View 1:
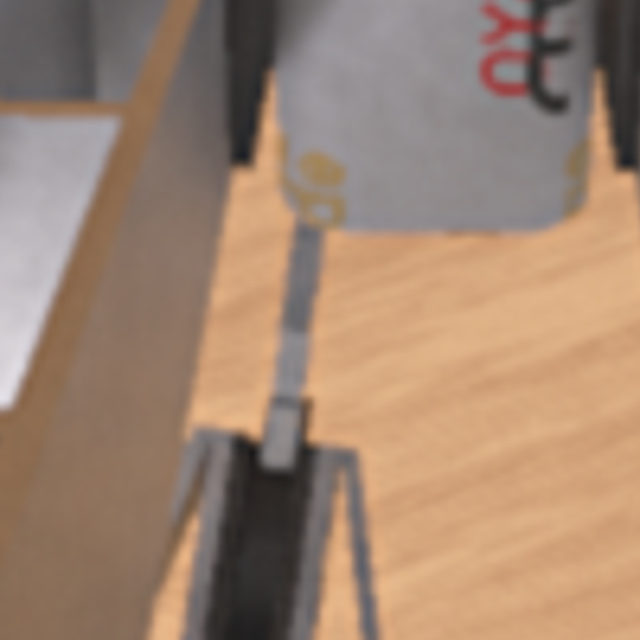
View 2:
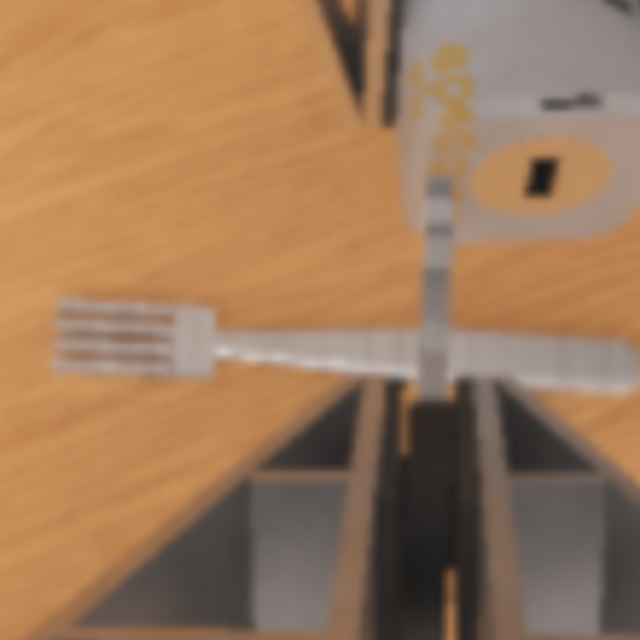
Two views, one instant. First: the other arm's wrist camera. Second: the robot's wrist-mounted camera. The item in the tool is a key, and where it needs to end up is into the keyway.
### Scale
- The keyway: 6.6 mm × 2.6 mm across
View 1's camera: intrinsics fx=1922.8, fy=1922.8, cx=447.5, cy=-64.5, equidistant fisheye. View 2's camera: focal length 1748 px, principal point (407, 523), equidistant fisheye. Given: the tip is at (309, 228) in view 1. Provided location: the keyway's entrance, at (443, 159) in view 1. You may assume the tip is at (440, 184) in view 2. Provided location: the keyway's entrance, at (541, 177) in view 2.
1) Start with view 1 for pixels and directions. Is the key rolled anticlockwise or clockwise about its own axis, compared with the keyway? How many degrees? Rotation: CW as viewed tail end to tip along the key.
Unclear from this view: somewhere between 12° clockwise and 19° anticlockwise. I'd look again from closer, or from another side.
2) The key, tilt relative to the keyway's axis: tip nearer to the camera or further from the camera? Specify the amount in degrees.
2° nearer
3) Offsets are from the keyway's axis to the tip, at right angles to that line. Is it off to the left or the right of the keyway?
left
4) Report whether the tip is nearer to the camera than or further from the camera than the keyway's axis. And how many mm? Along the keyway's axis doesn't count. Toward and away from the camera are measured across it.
4.0 mm nearer
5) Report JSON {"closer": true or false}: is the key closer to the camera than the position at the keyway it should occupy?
{"closer": true}
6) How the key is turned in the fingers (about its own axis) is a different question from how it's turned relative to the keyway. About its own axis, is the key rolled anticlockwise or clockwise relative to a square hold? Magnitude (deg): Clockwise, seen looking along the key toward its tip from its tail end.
Can't tell exactly from this view: probably between 9° clockwise and 23° anticlockwise. A closer look or another angle would help.
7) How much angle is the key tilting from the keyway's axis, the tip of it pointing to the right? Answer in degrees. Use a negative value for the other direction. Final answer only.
8
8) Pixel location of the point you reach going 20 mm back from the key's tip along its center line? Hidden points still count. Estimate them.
(283, 430)
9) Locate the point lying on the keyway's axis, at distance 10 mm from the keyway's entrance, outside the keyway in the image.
(442, 271)
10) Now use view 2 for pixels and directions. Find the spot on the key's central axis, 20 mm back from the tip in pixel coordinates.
(432, 406)
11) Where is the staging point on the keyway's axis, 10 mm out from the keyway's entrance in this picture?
(557, 277)
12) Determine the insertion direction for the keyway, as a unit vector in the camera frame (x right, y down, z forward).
[-0.10, -0.92, 0.37]
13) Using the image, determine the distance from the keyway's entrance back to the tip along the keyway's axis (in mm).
3.1
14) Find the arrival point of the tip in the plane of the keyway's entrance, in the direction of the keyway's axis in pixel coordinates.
(436, 152)
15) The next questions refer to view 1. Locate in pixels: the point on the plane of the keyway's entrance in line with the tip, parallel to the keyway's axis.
(308, 192)
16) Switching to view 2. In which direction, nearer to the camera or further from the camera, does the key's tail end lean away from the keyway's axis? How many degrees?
1° further
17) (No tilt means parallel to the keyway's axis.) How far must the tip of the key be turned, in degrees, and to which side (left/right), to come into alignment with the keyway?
8 degrees, left
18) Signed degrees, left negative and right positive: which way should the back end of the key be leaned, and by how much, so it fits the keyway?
+8°
